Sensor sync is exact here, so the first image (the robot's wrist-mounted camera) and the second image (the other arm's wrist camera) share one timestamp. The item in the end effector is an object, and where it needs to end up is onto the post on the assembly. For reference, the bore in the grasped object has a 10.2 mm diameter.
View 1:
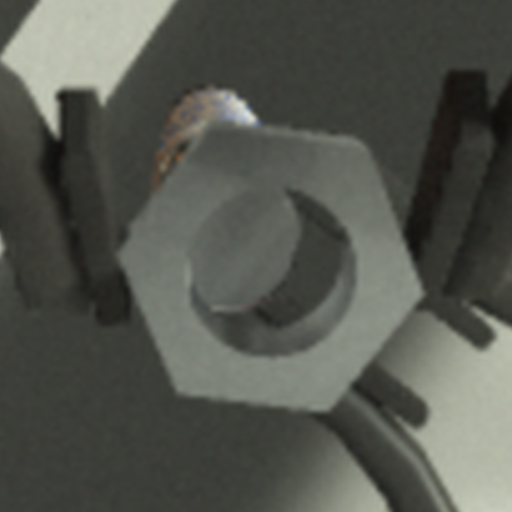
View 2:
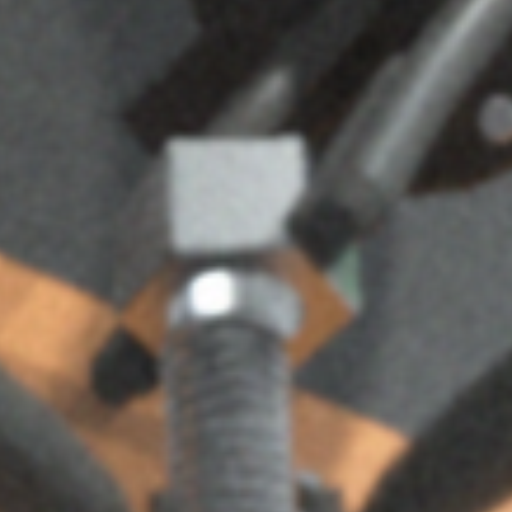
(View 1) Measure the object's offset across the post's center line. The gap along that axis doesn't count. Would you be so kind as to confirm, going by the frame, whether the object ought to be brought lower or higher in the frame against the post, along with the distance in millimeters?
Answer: Higher, 0.8 mm
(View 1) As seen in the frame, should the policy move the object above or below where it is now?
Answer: Above
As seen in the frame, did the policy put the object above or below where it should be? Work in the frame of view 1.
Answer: Below
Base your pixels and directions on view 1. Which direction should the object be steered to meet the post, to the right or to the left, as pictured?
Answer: It should be steered to the left.
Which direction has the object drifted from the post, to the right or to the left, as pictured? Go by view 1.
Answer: It has drifted to the right.
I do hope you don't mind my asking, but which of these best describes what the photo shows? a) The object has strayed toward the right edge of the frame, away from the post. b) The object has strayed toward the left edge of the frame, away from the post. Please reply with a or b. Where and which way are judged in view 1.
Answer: a
